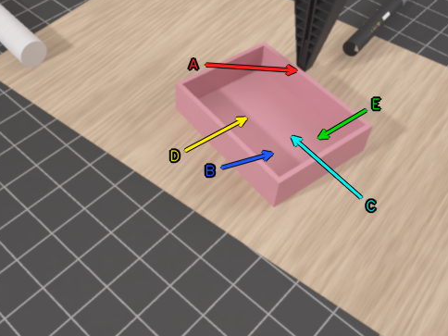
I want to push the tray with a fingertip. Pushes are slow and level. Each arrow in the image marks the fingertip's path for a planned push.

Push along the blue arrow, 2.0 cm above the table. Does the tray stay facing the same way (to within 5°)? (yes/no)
no
